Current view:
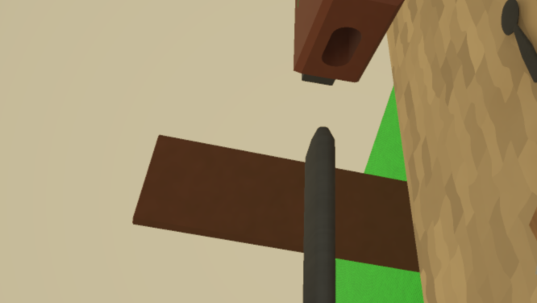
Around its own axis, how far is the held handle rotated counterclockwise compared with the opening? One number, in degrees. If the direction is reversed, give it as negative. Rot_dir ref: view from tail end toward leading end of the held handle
-0.8
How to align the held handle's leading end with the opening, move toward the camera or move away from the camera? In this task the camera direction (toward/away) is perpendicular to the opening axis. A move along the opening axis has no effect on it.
away
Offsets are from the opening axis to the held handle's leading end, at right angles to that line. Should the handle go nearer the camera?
No
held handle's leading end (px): (319, 134)
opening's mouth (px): (341, 47)
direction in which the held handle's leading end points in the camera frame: [0.00, -0.90, 0.43]
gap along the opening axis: 25.8 mm
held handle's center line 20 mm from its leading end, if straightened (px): (319, 212)
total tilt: 0.0 degrees
